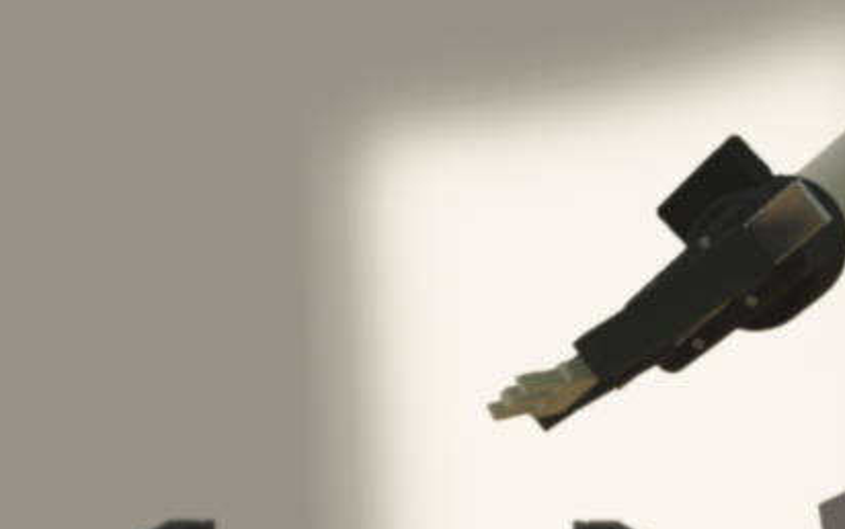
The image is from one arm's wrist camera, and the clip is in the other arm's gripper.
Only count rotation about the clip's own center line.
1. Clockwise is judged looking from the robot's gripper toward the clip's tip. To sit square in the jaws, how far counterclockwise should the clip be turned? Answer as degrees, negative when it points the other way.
0
